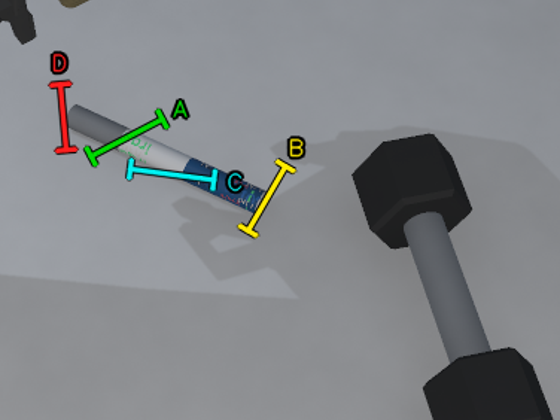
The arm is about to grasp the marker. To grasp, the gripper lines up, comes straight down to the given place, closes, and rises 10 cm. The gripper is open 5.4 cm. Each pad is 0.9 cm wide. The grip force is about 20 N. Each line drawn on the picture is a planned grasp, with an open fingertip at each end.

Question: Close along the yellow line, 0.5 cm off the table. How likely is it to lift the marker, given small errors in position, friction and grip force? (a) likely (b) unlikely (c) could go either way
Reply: a
